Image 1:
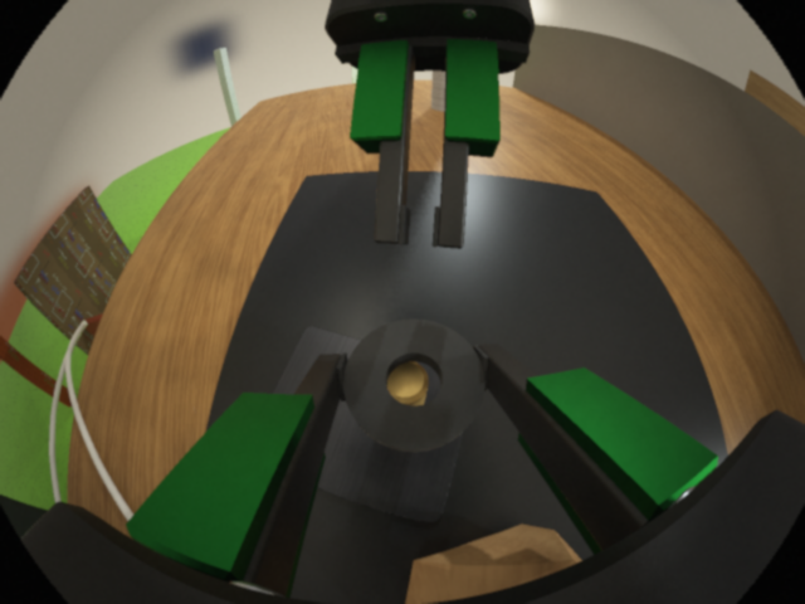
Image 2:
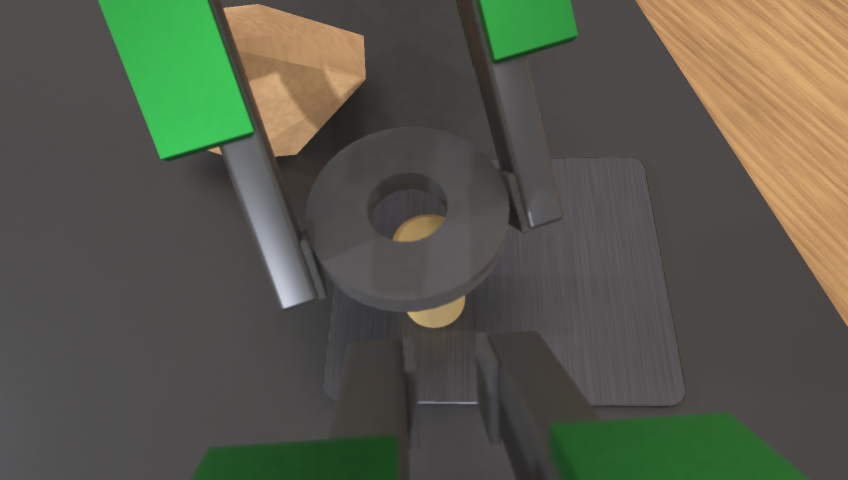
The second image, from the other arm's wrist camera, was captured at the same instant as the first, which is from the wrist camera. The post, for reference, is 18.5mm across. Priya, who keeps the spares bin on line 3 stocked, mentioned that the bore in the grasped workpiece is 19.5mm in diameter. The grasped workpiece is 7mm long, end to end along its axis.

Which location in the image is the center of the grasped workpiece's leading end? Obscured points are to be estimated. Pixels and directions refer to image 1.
x=413, y=385
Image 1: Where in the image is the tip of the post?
x=404, y=379
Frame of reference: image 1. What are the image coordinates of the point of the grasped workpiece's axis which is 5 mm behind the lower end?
x=414, y=380
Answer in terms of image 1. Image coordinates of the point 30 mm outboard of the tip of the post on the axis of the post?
x=405, y=340
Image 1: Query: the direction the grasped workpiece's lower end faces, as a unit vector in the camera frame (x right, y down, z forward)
[0.01, 0.61, 0.79]
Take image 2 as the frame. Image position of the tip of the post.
x=427, y=241
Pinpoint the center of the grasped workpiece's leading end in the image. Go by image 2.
x=409, y=221
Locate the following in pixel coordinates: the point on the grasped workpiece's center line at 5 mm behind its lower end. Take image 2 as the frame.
x=407, y=211
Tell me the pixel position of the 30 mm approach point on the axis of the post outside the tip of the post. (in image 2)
x=418, y=172
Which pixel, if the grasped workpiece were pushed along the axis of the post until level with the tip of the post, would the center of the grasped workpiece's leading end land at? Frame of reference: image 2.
x=410, y=230
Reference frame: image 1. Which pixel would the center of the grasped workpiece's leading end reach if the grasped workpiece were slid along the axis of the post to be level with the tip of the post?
x=413, y=389
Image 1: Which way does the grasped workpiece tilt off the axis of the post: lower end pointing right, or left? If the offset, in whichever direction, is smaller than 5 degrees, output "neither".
neither
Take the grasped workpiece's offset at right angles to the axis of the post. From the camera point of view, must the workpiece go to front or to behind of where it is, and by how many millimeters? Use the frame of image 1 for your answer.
To behind, 4.2 mm
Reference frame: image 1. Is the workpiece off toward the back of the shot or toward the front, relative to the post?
Toward the front
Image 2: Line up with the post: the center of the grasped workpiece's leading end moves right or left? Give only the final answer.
right
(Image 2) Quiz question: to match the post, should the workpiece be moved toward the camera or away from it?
Toward it
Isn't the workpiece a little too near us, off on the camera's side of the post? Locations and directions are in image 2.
No
